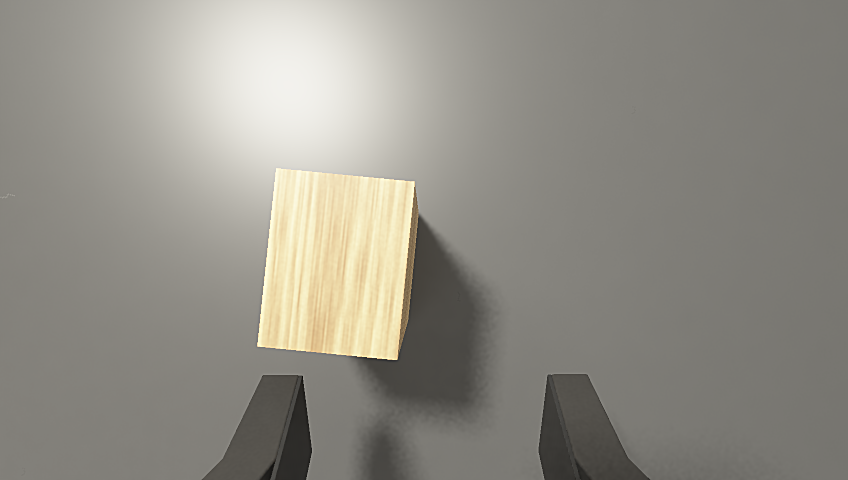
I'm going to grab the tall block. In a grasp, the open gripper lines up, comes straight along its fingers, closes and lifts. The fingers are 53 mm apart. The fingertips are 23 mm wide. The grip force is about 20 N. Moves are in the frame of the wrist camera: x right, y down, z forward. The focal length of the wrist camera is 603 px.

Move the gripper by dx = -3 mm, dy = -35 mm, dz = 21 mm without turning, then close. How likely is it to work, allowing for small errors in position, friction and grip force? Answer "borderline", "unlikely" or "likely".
unlikely

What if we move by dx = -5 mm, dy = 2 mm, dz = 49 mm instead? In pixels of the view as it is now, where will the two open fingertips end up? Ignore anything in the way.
[321, 374] and [494, 373]

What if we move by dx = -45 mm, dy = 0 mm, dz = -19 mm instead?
[56, 442] and [329, 442]

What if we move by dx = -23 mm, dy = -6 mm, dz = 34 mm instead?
[250, 356] and [438, 356]
